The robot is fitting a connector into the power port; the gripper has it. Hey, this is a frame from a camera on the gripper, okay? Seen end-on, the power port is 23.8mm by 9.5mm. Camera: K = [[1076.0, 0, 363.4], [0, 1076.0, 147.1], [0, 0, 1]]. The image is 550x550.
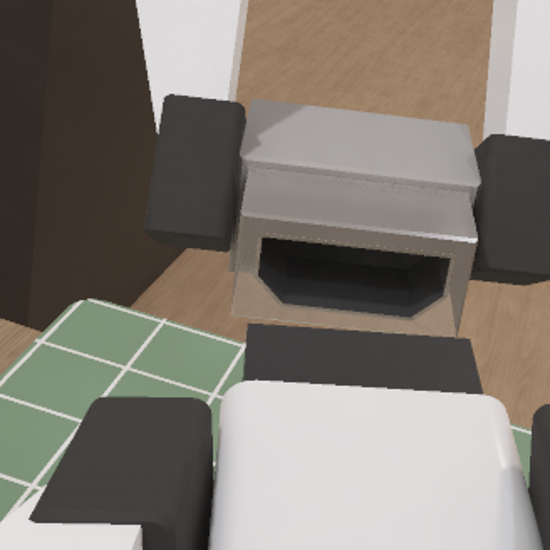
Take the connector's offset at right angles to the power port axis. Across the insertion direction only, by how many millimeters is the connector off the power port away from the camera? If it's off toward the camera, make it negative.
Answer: -3 mm

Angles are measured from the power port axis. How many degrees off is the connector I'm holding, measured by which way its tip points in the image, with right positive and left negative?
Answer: -3°

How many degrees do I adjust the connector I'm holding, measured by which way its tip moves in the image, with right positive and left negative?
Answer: 3°

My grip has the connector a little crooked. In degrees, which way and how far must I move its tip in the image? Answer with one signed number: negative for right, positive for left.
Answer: -3°
